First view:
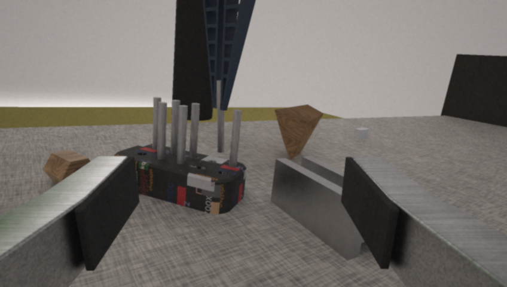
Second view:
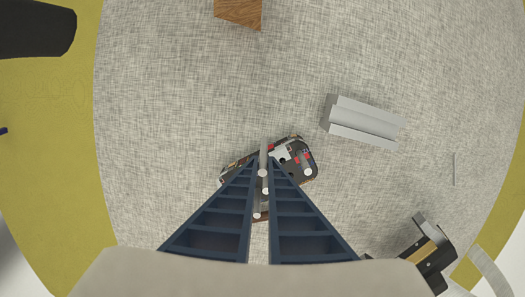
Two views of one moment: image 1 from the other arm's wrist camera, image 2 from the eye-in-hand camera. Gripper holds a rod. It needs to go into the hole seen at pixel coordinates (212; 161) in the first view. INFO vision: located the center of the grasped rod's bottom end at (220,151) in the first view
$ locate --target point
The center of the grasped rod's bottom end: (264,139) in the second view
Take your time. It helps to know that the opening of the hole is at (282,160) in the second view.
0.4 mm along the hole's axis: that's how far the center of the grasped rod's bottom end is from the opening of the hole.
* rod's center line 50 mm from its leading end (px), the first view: (220,95)
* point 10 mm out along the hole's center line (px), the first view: (213,149)
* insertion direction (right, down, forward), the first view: [-0.10, 0.96, 0.26]
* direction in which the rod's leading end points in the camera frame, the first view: [-0.02, 0.95, 0.30]
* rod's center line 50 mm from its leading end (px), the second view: (262,164)
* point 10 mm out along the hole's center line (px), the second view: (283,164)
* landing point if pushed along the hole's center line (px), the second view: (264,139)
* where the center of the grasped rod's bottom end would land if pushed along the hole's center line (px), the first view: (220,152)

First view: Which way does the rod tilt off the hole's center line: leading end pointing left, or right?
right

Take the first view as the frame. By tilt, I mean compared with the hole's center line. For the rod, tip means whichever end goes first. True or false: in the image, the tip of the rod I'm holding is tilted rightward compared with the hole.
True

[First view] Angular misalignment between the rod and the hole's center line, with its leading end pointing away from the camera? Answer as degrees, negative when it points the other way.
2.1

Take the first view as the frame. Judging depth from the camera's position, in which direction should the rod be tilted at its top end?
Away from the camera's position

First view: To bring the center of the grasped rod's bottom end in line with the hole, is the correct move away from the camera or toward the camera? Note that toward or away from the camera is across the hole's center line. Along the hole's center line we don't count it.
toward

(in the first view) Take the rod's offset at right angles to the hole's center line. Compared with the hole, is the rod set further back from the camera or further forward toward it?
Further back

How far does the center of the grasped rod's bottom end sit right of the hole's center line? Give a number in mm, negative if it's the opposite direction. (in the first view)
6.5

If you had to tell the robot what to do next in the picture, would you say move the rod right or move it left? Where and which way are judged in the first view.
I'd say move it left.
